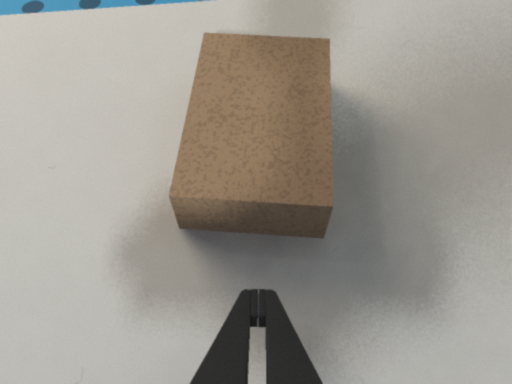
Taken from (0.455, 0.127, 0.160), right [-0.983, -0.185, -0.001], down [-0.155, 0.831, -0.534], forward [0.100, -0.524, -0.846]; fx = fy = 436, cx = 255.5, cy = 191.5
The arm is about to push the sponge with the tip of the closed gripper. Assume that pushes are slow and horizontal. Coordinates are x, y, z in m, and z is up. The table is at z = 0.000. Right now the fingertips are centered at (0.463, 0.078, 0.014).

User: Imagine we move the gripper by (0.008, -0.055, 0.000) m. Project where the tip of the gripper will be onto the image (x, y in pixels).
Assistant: (264, 163)

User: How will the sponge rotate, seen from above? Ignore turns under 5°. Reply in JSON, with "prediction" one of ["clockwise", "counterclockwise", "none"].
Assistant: {"prediction": "none"}

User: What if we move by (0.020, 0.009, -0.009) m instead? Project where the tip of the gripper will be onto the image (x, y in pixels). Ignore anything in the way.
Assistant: (199, 317)

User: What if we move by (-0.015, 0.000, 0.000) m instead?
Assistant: (301, 301)

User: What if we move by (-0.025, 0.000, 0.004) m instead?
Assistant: (332, 303)

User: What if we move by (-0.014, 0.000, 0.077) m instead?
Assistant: (333, 173)
